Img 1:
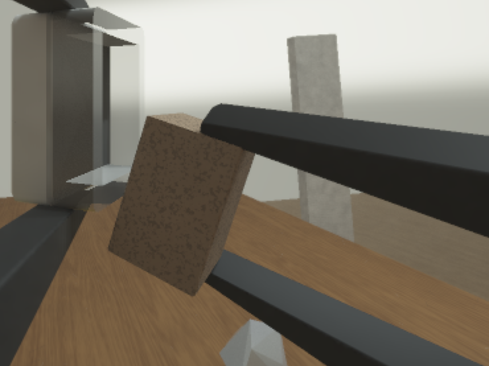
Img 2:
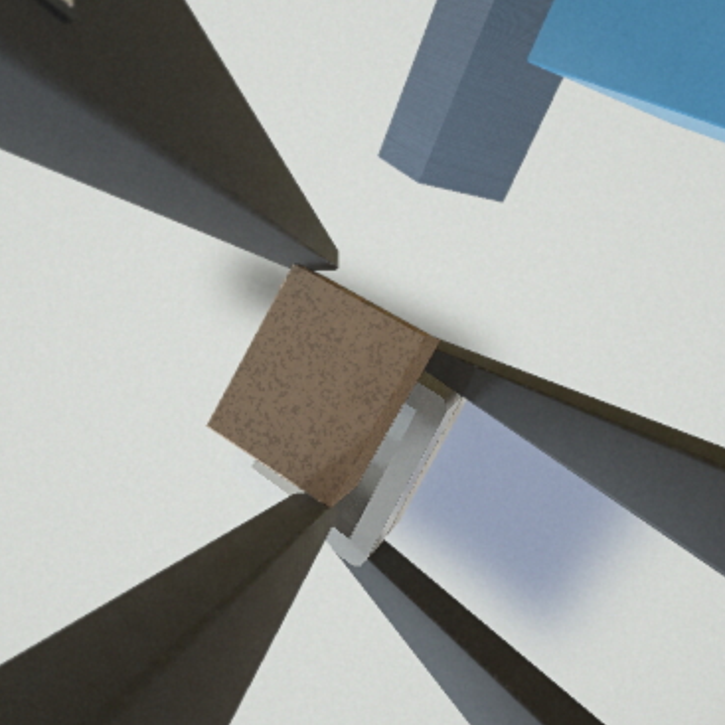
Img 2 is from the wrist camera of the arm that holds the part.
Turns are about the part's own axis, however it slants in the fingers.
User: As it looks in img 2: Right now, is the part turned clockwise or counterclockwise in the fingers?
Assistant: clockwise

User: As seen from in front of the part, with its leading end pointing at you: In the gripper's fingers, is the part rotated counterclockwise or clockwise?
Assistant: counterclockwise
